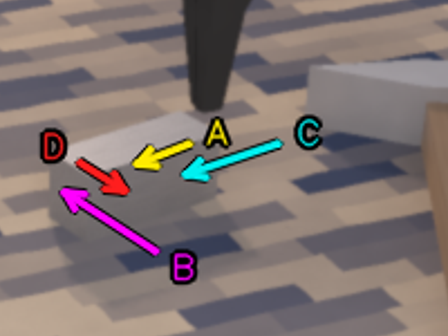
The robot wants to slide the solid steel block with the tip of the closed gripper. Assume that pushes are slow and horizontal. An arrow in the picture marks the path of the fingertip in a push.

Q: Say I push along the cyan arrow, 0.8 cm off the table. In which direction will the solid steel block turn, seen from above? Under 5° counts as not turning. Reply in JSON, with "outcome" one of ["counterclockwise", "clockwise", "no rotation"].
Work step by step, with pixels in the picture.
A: The push goes from (278, 143) to (186, 174).
In the picture, it goes mostly left.
The center of mass is at (134, 175). Projected to the push's height, it's at (133, 191).
The push's line passes through the center of mass.
Pushing left, through the center of mass, slides it with almost no turn.
Answer: {"outcome": "no rotation"}
